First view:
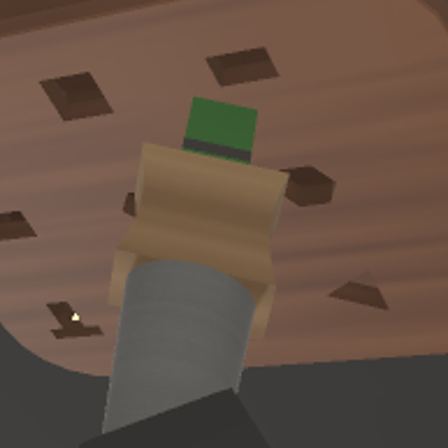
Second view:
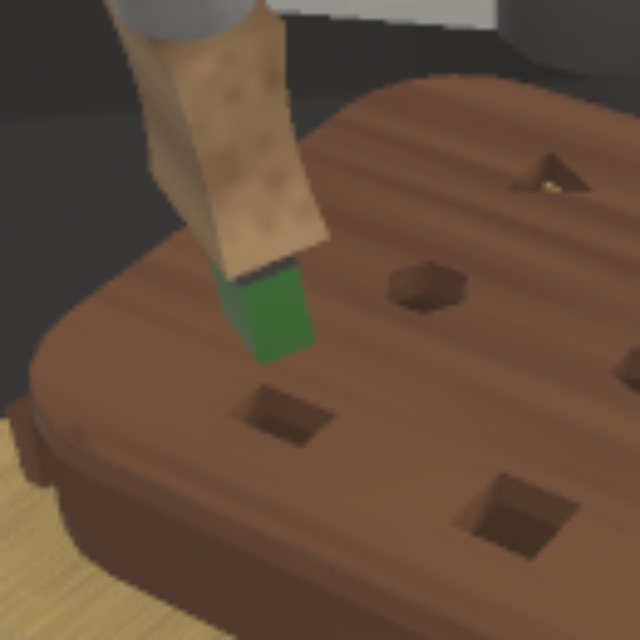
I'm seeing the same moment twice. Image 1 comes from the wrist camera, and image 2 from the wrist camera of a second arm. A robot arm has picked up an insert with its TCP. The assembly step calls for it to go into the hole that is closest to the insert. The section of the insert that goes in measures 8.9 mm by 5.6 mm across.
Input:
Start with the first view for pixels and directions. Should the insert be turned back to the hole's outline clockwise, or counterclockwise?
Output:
counterclockwise

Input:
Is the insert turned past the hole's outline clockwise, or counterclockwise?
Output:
clockwise

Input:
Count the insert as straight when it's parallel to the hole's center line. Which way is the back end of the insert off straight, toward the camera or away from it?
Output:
Toward the camera, by 6.8°.

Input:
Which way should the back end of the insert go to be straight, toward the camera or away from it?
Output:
Away from the camera, by 6.8°.

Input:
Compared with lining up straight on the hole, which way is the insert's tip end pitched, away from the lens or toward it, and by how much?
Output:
Away from the lens, 6.8°

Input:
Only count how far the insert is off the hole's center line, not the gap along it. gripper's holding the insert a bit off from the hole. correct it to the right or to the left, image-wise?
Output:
to the right

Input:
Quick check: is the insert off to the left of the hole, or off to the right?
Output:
It's off to the left.
